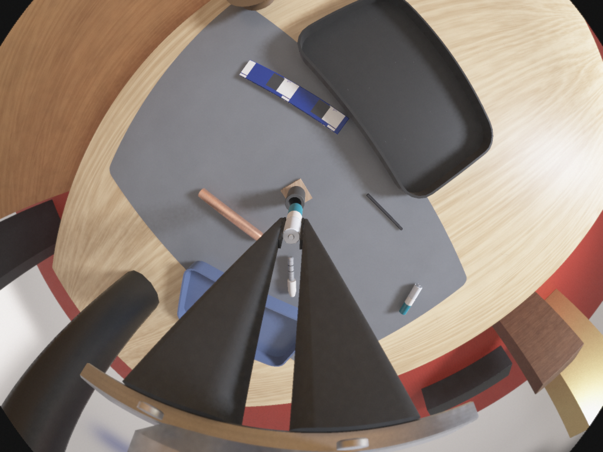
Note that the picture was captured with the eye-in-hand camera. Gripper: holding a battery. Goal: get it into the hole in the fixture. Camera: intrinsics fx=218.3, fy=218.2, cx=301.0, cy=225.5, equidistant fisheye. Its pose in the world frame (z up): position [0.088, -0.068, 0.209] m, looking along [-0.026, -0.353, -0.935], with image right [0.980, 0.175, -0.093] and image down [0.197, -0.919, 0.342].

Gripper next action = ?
Shift the battery 0.0017 m to the left and 0.0033 m further from the camera. Then push it straight in.
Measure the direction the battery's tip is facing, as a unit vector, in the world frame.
[-0.07, 0.08, -0.99]
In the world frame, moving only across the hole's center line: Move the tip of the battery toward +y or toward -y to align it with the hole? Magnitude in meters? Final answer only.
-y, 0.0032 m
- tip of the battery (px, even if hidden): (295, 209)
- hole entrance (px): (294, 203)
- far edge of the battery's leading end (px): (294, 215)
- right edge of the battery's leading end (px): (302, 210)
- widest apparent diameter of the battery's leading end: 13 px
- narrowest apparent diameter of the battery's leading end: 12 px
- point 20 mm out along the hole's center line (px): (293, 211)
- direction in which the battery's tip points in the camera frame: [0.04, -0.43, 0.90]
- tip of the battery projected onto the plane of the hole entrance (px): (297, 200)
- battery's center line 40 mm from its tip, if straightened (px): (291, 233)
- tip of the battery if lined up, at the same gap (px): (292, 212)
